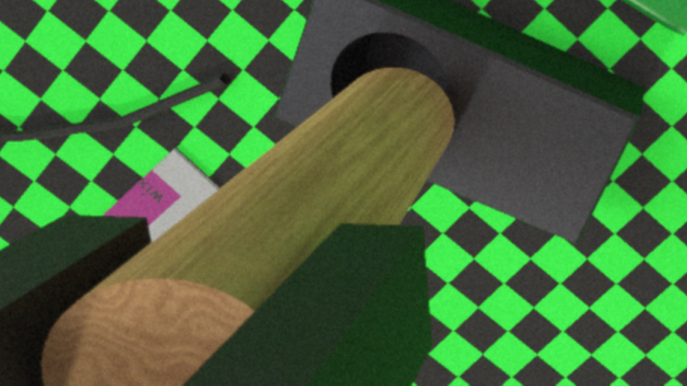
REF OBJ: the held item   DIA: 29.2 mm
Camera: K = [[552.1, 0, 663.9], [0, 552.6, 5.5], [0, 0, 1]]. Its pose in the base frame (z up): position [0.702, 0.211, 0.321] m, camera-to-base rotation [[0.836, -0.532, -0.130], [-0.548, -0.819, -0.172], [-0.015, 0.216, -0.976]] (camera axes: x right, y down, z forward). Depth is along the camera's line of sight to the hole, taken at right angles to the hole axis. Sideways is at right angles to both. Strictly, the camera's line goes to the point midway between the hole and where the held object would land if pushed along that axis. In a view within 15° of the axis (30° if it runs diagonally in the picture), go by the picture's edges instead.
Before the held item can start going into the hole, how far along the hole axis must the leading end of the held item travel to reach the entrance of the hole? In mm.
2.8 mm
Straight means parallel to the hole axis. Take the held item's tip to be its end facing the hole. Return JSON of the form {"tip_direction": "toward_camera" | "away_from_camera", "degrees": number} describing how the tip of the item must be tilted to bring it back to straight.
{"tip_direction": "toward_camera", "degrees": 4.9}
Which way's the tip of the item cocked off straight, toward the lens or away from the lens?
Away
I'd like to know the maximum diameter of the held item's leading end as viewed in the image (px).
115
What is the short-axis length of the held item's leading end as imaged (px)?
101
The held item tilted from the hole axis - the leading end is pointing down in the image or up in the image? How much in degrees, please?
4.3° up
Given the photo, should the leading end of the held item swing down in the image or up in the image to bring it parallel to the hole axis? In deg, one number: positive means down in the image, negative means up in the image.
4.3
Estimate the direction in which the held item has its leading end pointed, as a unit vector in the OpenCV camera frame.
[-0.10, -0.22, 0.97]
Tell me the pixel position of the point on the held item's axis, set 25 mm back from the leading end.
(355, 167)
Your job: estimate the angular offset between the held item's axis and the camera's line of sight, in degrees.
30.6
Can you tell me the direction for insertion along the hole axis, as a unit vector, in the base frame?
[0.00, 0.00, -1.00]
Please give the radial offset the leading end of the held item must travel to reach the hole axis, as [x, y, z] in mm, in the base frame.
[1.8, 7.5, 0.0]
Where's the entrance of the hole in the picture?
(390, 89)
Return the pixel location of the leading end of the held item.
(397, 119)
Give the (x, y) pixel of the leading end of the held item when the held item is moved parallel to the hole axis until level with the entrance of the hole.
(402, 115)
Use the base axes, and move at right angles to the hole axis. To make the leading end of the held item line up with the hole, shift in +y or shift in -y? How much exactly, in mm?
7.5 mm +y
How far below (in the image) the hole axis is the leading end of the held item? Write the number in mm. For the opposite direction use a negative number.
7.3
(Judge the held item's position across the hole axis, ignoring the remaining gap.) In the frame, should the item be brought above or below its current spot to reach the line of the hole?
Above
